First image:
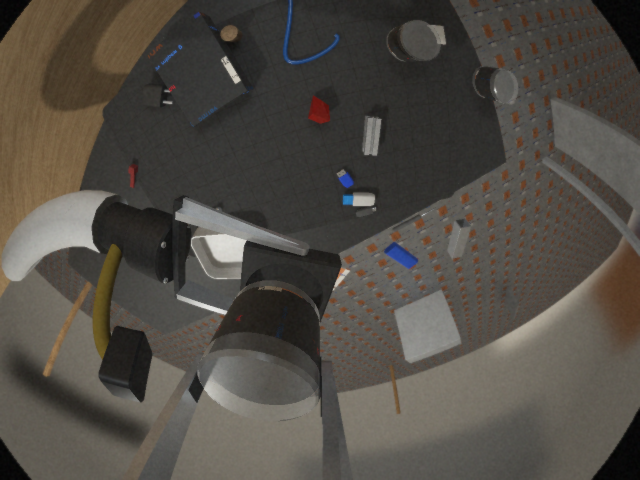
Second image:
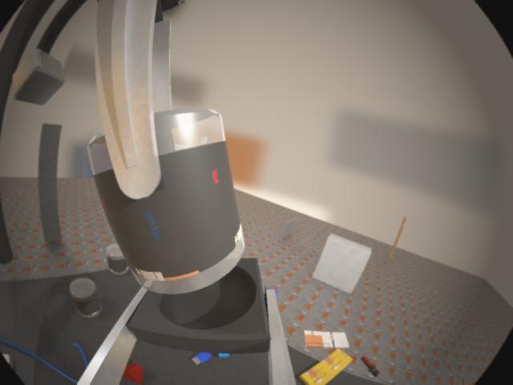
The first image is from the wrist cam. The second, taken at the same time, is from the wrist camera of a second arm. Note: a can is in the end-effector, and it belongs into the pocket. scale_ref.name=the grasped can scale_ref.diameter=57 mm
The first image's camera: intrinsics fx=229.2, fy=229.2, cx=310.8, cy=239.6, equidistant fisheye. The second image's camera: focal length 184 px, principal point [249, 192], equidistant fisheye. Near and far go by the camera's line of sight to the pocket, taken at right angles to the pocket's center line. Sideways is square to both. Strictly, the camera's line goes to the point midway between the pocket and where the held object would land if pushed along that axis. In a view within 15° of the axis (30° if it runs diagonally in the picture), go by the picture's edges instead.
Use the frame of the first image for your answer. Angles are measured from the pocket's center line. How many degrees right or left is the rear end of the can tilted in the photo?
4° left.
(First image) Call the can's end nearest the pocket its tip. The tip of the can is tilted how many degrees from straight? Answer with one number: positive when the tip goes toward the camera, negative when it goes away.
-8°
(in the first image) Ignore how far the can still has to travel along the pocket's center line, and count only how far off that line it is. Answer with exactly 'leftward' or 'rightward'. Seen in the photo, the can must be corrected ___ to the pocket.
rightward
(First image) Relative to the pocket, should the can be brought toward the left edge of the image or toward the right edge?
It should be brought toward the right edge.
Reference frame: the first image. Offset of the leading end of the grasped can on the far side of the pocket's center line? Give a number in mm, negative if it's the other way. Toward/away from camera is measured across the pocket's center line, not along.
-4.5
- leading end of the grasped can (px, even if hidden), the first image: [275, 317]
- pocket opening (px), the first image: [283, 296]
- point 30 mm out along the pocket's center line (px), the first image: [280, 326]
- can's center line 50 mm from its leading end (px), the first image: [260, 377]
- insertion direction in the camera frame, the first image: [-0.02, -0.45, 0.89]
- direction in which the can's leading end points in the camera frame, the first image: [0.02, -0.31, 0.95]
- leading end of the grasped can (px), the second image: [187, 254]
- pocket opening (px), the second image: [204, 288]
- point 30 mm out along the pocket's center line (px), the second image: [196, 244]
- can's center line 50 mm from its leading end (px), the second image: [158, 151]
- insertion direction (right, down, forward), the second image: [0.02, 0.97, 0.23]
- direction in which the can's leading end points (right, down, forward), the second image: [0.15, 0.94, 0.30]
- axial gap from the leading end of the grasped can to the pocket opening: 26.4 mm
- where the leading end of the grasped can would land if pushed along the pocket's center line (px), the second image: [196, 293]
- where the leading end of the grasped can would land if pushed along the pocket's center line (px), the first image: [279, 291]
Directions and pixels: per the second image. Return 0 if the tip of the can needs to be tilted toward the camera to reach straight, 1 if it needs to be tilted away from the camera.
0
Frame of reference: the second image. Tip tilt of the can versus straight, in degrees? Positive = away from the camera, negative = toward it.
+2°
